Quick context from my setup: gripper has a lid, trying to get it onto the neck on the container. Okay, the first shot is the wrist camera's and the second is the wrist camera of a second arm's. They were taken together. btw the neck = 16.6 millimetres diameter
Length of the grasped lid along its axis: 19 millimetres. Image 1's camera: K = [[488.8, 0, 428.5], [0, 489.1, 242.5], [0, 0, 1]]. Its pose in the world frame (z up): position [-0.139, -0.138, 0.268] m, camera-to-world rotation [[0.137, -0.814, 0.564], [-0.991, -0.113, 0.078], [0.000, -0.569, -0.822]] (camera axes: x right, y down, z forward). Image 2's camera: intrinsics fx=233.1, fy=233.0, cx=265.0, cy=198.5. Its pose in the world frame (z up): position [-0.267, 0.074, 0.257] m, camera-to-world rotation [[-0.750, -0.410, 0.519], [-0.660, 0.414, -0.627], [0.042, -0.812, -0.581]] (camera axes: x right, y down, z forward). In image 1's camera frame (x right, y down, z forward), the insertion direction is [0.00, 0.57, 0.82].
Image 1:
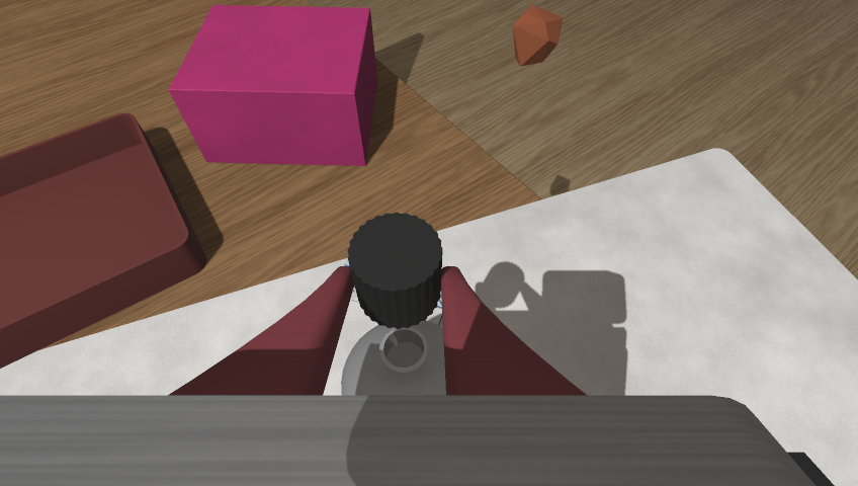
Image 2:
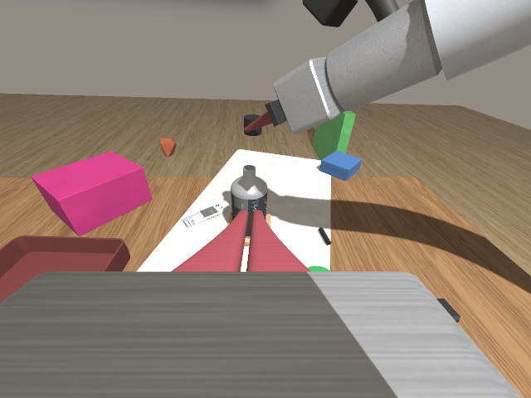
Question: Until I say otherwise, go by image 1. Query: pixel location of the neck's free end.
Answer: (403, 348)

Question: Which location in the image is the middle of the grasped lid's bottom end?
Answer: (399, 290)

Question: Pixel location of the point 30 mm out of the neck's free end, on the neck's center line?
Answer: (399, 306)

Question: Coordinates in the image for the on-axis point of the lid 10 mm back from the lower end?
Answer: (397, 269)

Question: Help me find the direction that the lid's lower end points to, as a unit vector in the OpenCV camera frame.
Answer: [0.00, 0.57, 0.82]

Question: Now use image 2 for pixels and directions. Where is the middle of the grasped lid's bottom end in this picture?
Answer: (252, 132)

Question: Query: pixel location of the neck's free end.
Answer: (249, 167)

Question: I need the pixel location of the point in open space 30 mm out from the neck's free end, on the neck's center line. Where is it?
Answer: (249, 146)

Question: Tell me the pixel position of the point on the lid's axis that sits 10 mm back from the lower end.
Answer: (252, 124)

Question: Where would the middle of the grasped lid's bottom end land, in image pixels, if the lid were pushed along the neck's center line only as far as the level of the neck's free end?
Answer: (252, 168)

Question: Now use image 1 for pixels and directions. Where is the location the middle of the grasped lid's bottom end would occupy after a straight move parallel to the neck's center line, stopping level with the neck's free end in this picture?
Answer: (406, 360)

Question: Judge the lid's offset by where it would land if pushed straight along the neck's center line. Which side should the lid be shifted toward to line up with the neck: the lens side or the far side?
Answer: the far side

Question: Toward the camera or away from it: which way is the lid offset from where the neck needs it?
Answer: Toward
